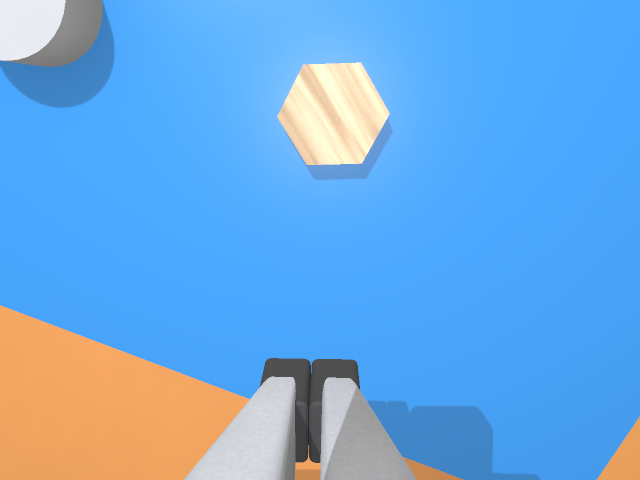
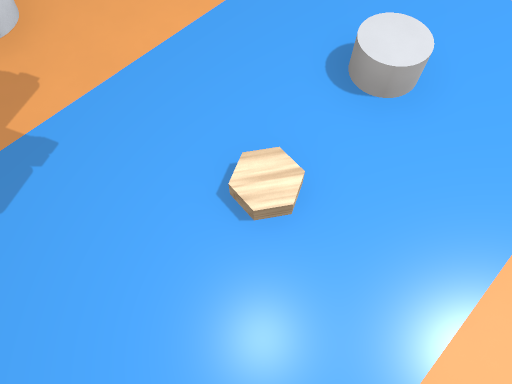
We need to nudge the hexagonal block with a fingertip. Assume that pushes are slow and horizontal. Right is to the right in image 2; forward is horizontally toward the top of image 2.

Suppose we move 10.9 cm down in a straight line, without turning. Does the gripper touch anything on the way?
No.
